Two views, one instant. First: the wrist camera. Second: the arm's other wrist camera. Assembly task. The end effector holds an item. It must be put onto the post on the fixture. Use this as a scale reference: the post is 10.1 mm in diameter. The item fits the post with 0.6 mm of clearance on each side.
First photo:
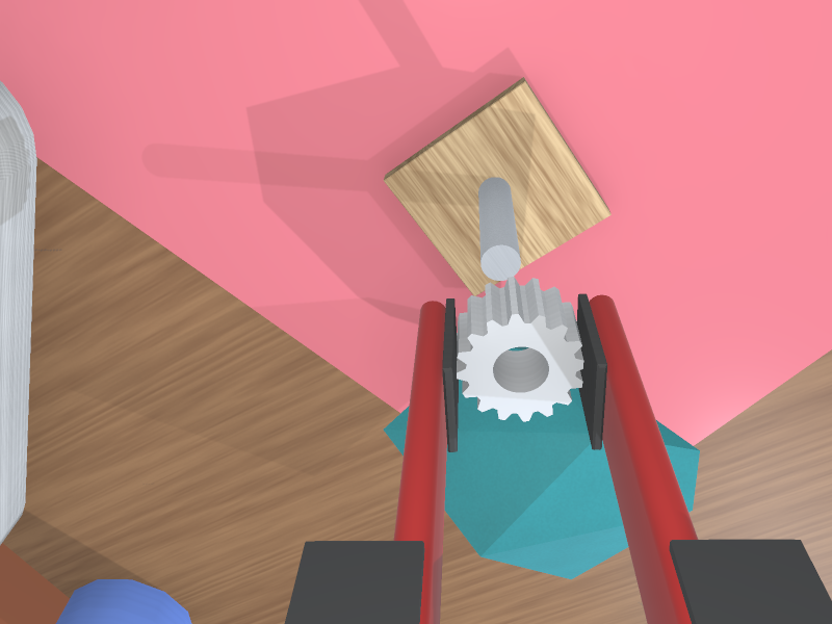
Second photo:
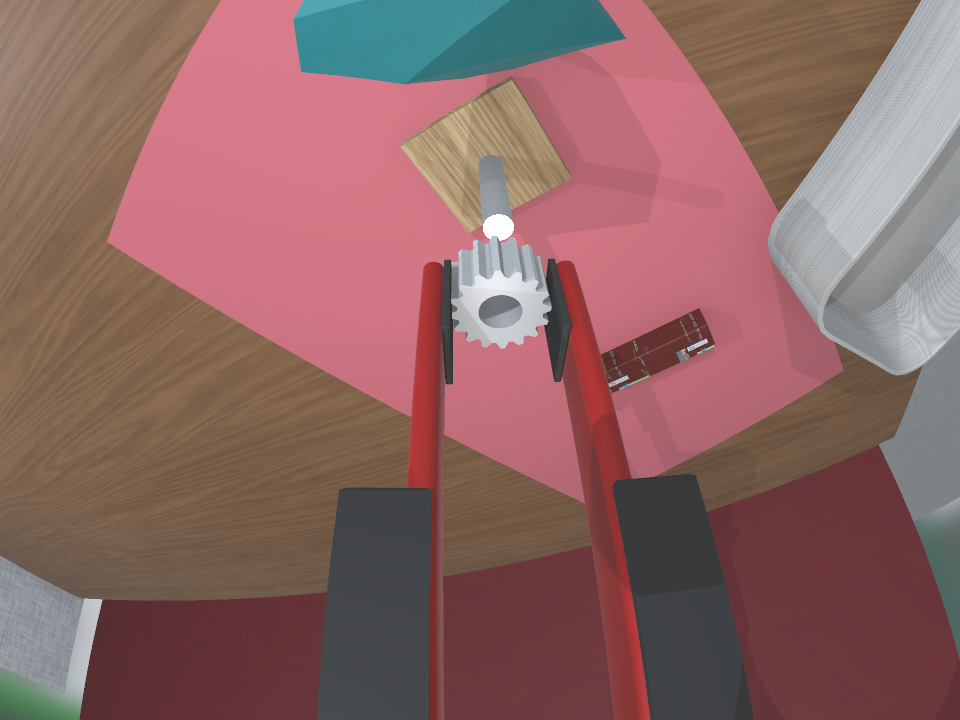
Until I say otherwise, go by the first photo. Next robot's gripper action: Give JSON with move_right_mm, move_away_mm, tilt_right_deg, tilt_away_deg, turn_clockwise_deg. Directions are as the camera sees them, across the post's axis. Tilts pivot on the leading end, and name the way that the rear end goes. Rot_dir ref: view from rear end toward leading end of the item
{"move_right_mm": -2.1, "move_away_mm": -2.2, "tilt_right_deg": 0, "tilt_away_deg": 0, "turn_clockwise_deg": 0}
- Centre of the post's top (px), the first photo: [500, 263]
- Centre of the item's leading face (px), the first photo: [516, 329]
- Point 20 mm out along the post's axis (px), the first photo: [504, 302]
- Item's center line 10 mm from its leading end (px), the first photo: [519, 354]
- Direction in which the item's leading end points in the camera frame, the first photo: [0.06, -0.50, 0.86]
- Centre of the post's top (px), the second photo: [498, 227]
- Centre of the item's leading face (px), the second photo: [496, 275]
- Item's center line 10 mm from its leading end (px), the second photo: [499, 298]
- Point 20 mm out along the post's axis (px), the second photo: [502, 263]
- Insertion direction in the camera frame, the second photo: [-0.03, -0.73, 0.69]
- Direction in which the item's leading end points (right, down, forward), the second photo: [-0.03, -0.73, 0.69]
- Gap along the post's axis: 28.8 mm
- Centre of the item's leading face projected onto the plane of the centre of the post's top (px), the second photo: [491, 222]
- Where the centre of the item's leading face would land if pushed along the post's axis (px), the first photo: [510, 270]

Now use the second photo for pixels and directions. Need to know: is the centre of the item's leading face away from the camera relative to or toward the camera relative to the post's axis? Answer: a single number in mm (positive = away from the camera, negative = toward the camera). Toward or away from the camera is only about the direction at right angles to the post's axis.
-2.3
